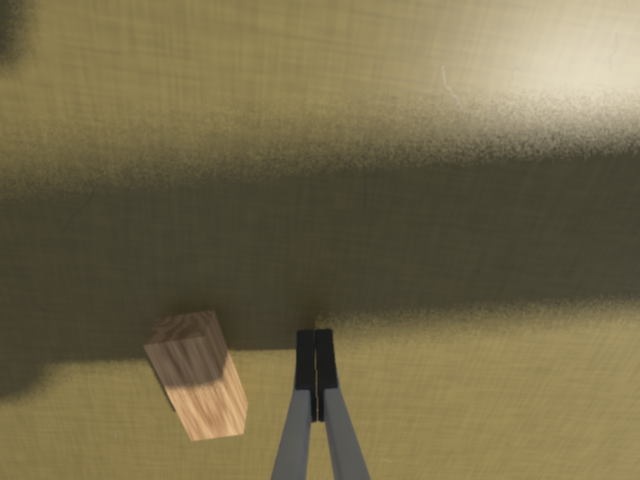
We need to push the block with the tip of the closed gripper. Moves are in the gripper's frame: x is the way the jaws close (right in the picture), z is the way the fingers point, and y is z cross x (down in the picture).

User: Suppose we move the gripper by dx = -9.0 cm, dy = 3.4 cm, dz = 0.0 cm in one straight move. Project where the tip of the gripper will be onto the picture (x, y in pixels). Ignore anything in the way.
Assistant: (118, 412)

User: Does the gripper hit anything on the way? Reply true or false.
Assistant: true
